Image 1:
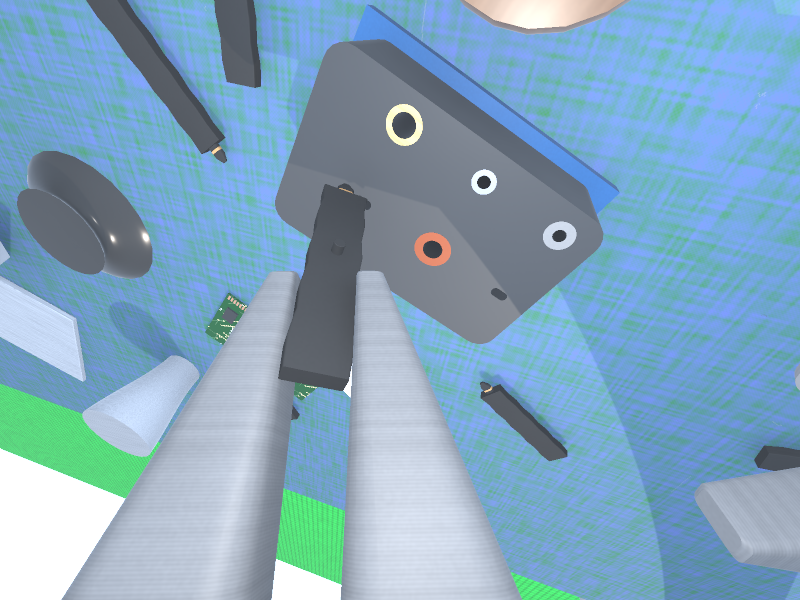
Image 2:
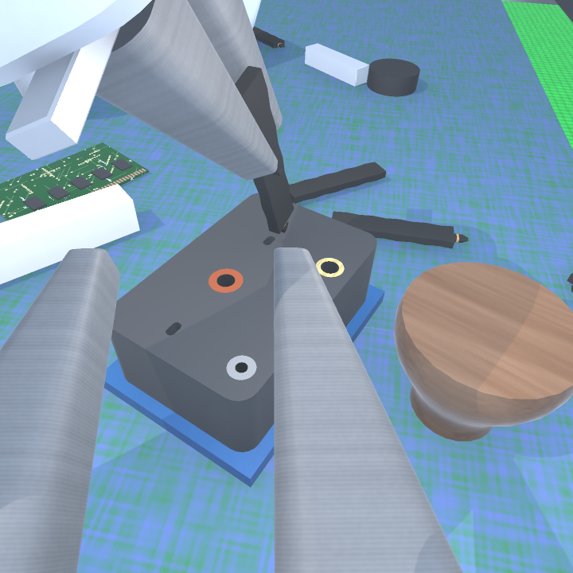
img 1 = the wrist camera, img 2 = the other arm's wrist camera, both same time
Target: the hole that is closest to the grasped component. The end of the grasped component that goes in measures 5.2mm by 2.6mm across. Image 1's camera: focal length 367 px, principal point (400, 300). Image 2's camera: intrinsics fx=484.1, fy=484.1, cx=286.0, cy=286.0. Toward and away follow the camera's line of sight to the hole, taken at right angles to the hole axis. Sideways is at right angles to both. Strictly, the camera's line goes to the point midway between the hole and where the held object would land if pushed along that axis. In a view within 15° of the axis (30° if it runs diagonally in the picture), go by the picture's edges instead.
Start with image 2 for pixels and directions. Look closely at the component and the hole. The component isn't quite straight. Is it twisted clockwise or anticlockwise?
anticlockwise

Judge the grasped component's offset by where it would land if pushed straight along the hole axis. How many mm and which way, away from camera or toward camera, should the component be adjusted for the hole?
4.1 mm toward the camera.

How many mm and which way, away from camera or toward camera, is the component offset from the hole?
4.1 mm away from the camera.

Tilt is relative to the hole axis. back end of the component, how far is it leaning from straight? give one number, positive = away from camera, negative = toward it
-16°

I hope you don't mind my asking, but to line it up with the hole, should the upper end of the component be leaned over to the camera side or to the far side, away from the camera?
Far side

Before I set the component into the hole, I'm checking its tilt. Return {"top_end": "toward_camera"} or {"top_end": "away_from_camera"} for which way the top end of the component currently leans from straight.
{"top_end": "toward_camera"}

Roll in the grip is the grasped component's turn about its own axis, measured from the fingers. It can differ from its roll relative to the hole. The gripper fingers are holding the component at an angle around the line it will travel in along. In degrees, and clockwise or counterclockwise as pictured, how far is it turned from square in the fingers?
22 degrees, clockwise

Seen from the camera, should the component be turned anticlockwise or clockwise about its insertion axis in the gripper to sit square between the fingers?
Anticlockwise

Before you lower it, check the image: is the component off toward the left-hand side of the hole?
No

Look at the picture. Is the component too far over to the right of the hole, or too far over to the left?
right

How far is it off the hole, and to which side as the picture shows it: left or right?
6.2 mm to the right

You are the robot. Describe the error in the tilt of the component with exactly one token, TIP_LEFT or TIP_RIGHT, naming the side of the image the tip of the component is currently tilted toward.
TIP_RIGHT

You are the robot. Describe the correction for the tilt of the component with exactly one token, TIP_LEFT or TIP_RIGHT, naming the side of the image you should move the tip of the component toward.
TIP_LEFT
